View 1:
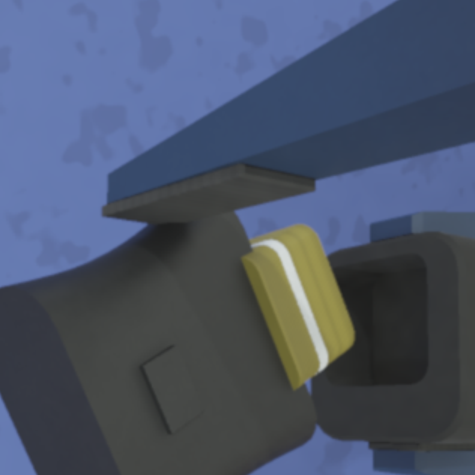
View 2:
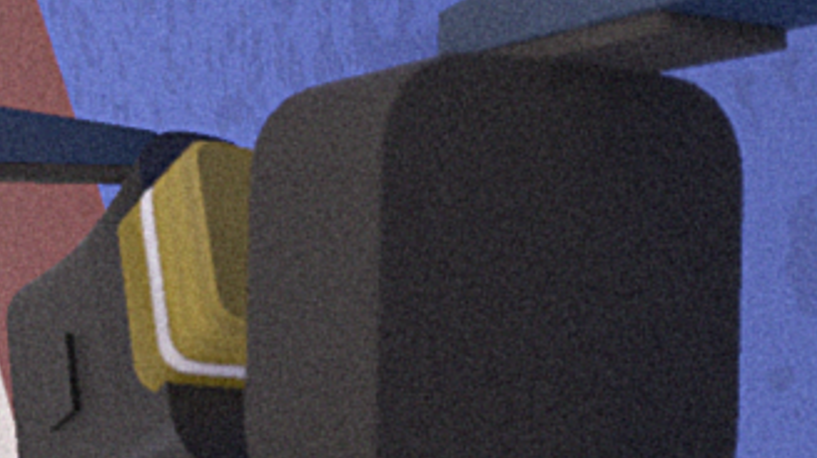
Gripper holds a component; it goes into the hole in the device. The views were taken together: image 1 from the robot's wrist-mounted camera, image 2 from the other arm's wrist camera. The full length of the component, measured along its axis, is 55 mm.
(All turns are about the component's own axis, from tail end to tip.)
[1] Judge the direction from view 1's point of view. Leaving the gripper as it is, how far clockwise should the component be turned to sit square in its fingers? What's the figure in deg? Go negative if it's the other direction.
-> 8

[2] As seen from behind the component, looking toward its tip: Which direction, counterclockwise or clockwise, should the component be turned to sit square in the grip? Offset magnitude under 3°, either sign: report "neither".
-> clockwise

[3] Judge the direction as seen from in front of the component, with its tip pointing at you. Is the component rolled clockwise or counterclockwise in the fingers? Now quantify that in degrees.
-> clockwise, 8°

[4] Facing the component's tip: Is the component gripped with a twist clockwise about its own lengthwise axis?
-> yes
